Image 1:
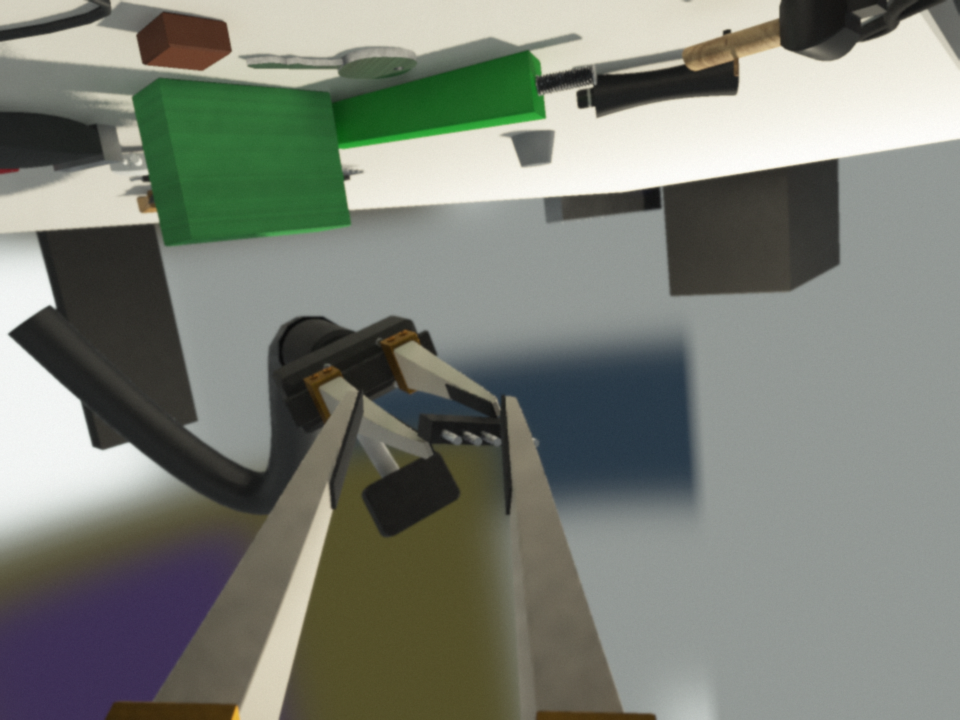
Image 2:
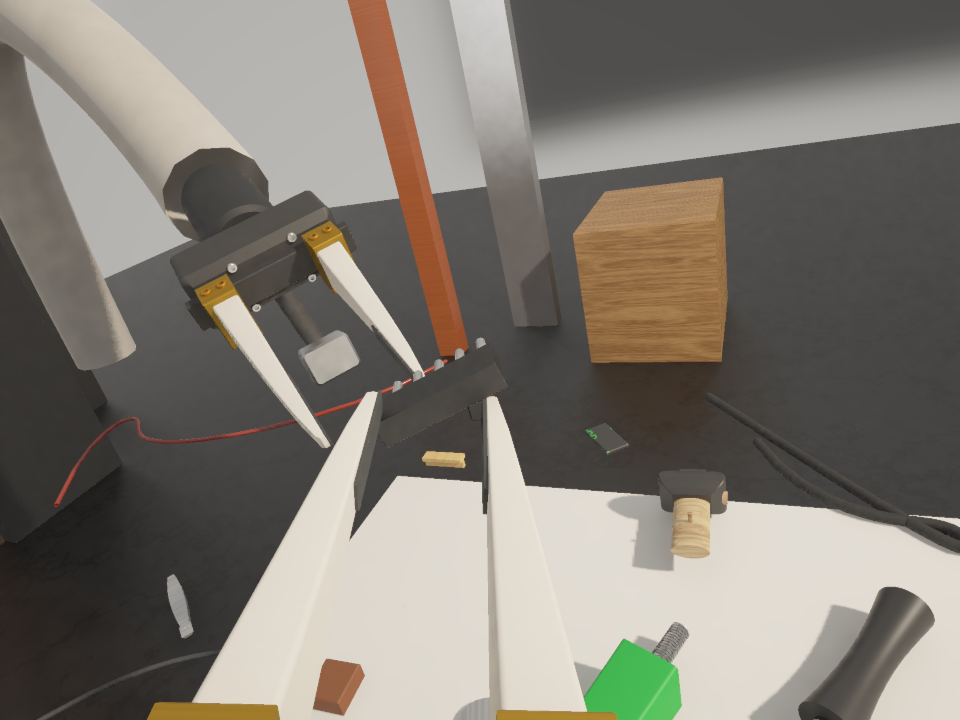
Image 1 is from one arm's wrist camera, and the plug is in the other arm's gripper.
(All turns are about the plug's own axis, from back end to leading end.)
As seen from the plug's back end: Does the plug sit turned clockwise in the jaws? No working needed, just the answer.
No
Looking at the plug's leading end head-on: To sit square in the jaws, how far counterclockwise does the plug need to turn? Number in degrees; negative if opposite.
31
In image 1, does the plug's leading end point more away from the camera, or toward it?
Toward
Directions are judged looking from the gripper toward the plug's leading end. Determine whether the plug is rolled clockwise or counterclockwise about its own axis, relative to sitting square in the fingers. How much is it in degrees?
31° counterclockwise
